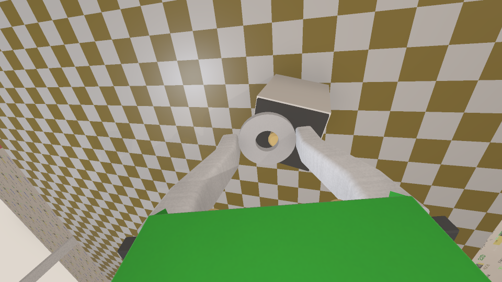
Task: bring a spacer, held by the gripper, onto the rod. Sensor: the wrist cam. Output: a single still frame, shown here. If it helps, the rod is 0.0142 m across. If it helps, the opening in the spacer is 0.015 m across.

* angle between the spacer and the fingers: 0°
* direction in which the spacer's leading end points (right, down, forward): [0.02, -0.48, 0.88]
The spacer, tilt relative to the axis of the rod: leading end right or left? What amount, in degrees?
left, 14°
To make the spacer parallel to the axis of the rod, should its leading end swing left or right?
right
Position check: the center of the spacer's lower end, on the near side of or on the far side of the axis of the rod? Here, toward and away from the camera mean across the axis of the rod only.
near side
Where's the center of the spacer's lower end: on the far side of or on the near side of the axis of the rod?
near side
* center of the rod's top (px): (276, 141)
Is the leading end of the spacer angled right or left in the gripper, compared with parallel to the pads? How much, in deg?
Can't tell exactly from this view: probably between 29° left and 5° right. A closer look or another angle would help.
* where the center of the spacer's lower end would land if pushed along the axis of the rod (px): (274, 122)
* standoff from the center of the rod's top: 24 mm
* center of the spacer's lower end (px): (266, 138)
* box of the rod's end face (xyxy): [270, 136, 282, 147]
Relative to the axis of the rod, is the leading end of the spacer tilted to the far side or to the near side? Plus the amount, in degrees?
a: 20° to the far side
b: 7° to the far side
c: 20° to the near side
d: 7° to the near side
b
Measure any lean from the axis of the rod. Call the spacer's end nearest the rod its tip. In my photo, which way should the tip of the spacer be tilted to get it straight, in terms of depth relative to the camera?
Toward the camera
